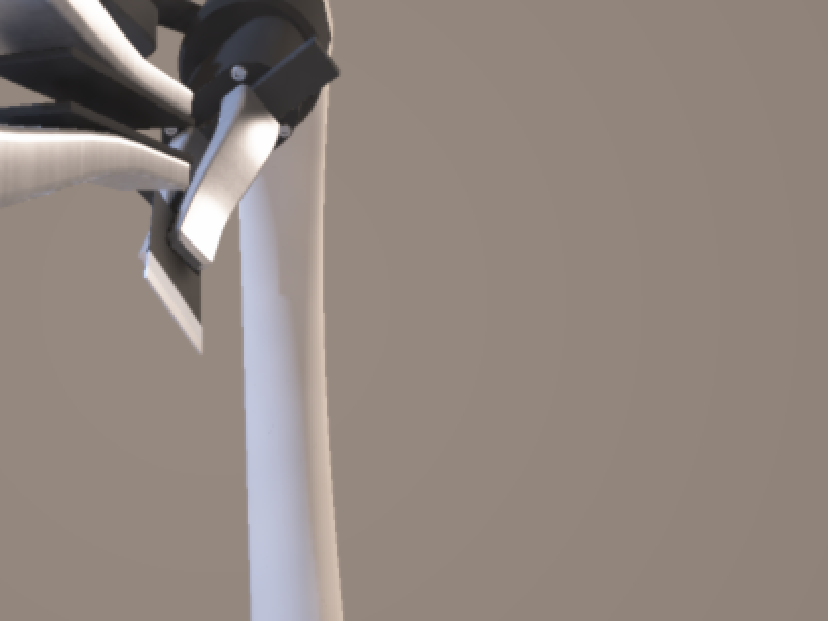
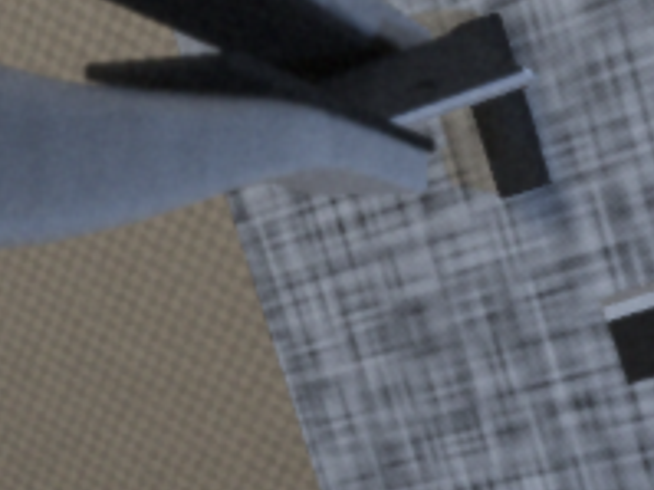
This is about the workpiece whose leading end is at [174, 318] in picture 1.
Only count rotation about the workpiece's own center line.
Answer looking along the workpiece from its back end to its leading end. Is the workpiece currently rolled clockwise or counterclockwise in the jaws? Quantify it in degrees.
counterclockwise, 17°

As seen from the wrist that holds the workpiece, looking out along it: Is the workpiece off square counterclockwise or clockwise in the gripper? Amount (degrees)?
counterclockwise, 17°

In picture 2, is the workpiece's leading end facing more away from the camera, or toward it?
away
